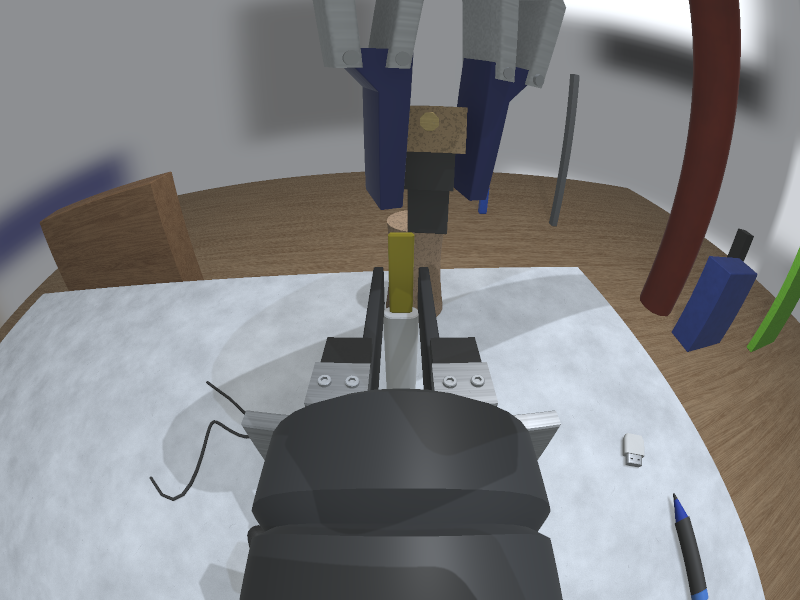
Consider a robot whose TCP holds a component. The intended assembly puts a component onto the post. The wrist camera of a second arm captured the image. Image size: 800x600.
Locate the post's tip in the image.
x=401, y=233
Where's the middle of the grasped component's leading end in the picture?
x=427, y=230
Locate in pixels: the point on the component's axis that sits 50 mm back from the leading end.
x=430, y=108
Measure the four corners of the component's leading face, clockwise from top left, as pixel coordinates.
x=408, y=226, x=446, y=228, x=447, y=234, x=407, y=232
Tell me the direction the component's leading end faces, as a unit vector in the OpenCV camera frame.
[0.00, 0.85, 0.52]
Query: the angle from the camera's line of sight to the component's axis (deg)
70°
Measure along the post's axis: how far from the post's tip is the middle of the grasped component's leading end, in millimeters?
3.7 mm
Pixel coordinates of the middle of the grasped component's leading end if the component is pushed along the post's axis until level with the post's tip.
x=427, y=238
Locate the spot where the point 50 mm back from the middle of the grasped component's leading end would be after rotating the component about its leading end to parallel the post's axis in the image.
x=431, y=108
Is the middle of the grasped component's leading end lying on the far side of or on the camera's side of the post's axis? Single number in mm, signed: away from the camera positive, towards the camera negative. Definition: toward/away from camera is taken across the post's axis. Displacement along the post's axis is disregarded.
-5.1
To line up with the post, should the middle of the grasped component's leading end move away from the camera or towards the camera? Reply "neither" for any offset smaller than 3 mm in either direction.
Away
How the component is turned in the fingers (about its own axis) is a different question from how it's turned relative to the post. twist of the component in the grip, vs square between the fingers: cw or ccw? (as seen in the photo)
cw
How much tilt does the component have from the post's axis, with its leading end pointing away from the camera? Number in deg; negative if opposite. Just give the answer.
-2
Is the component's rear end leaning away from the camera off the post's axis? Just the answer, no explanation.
Yes
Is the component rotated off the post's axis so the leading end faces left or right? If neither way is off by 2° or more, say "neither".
neither
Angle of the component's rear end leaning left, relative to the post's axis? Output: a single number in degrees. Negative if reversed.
0
